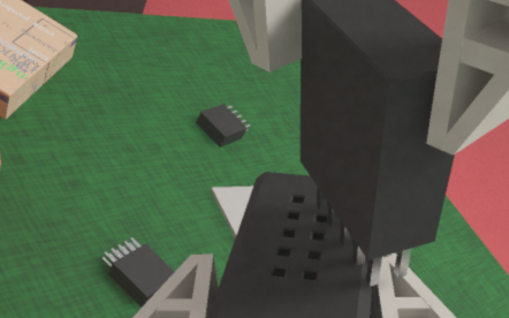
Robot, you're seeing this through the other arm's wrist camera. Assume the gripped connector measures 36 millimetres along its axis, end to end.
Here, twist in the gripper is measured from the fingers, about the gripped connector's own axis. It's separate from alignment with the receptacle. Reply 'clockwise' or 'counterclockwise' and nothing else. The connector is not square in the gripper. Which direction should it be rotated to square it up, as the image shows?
counterclockwise
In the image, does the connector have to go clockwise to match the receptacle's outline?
Yes.
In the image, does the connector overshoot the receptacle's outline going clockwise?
No.
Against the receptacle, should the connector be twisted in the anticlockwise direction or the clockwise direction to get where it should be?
clockwise
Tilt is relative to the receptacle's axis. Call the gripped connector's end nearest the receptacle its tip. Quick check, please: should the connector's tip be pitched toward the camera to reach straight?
Yes
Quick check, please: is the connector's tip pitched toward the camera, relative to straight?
No
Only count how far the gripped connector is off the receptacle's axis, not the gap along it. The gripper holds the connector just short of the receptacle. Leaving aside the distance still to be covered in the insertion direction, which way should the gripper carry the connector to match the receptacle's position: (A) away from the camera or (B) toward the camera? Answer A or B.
A
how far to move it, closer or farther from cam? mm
farther, 1.3 mm
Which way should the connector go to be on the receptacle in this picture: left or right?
left
